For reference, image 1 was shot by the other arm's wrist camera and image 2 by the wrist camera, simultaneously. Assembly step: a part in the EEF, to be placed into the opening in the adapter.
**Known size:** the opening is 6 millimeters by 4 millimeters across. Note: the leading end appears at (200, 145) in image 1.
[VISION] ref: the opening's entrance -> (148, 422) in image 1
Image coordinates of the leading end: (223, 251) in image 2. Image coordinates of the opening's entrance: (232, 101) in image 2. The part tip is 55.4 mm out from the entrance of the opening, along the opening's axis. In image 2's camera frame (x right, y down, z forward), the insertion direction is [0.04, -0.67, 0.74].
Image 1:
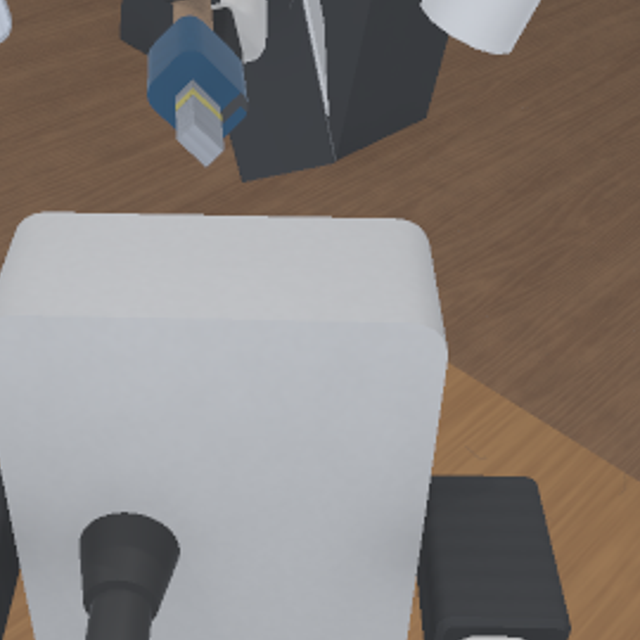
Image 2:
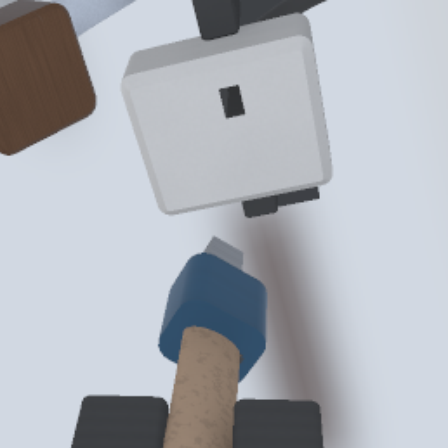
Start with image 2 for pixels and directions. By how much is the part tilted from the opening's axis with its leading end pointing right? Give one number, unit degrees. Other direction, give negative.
1
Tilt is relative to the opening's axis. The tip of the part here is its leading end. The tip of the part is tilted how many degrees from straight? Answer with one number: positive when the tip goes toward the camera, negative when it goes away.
-5°
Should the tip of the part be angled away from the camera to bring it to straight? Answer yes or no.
no
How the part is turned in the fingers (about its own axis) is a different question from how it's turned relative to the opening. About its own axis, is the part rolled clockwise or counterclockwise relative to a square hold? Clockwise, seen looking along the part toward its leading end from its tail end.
clockwise
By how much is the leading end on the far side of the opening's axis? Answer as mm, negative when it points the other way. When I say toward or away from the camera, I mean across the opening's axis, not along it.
1
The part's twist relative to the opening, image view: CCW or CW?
CCW
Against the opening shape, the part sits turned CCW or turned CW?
CCW
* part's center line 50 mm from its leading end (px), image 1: (192, 5)
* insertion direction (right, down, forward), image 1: [-0.02, 0.68, -0.73]
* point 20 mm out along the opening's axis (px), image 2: (229, 144)
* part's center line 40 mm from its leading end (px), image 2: (203, 409)
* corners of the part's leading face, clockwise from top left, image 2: (213, 234), (243, 251), (232, 268), (203, 251)
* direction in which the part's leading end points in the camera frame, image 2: [0.05, -0.61, 0.79]
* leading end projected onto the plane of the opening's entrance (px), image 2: (233, 107)
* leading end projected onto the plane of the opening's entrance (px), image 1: (162, 422)
